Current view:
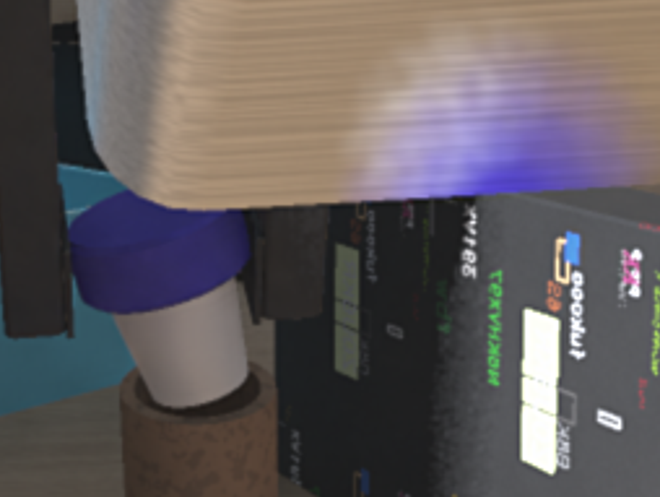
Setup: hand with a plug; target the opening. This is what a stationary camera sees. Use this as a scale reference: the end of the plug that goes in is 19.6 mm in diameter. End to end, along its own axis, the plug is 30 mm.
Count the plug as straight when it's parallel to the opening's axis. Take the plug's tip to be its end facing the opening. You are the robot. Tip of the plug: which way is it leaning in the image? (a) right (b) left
a
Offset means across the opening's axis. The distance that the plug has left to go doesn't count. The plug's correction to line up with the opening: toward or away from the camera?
Away
